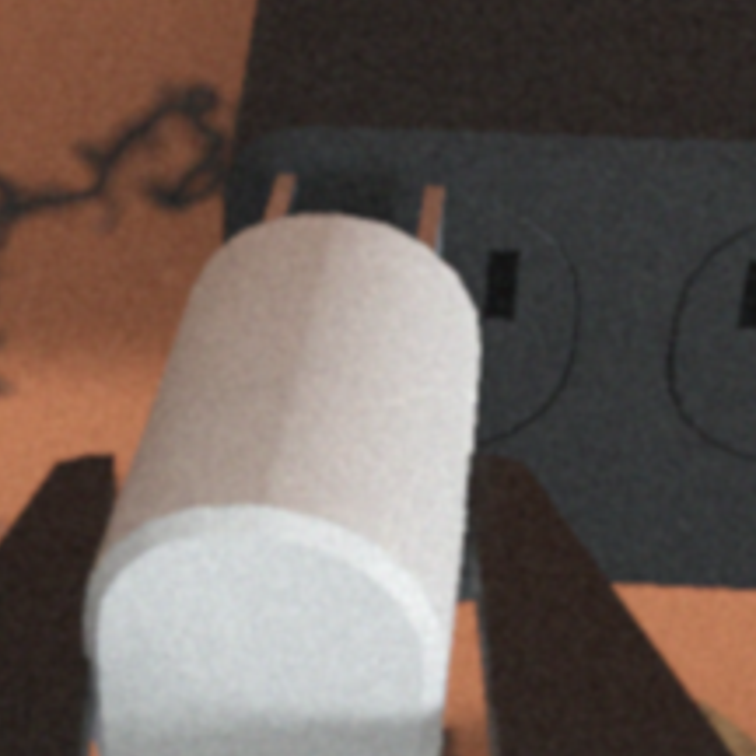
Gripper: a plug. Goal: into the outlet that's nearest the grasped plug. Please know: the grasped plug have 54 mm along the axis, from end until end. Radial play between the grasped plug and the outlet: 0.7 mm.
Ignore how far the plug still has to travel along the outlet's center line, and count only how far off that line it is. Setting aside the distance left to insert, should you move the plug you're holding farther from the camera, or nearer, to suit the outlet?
Farther
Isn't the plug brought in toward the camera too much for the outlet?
Yes
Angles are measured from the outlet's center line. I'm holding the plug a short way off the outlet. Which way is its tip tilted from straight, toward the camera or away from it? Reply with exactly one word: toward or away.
away
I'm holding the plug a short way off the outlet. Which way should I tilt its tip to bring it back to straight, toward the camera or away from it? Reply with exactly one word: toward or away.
toward
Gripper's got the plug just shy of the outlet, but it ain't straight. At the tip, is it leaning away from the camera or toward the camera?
Away
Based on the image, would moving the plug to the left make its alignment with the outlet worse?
Yes
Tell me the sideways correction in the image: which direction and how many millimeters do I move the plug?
Right, 6.4 mm
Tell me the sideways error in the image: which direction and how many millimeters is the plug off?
Left, 6.4 mm
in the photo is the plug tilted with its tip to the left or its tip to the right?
right
